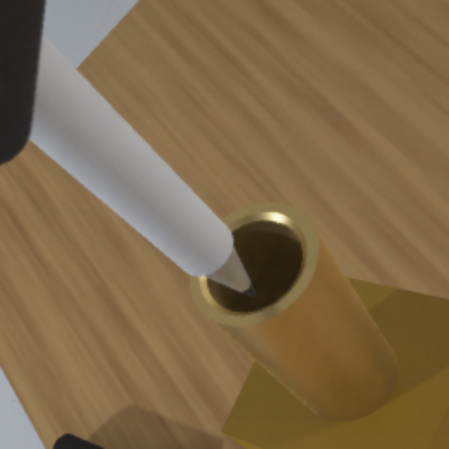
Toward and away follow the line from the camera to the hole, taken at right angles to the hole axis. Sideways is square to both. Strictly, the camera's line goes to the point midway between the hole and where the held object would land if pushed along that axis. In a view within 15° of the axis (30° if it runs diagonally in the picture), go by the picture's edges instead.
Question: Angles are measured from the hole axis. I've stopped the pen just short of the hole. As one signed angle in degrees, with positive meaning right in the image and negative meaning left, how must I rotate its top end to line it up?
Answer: 2°

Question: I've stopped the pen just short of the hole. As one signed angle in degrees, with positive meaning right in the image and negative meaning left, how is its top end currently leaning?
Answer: -2°

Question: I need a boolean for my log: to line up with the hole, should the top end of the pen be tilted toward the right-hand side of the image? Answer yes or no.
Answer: yes

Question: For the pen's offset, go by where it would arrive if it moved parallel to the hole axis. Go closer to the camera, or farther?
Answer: Farther.

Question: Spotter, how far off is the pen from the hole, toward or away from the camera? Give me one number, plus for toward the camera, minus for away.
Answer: +6.0 mm
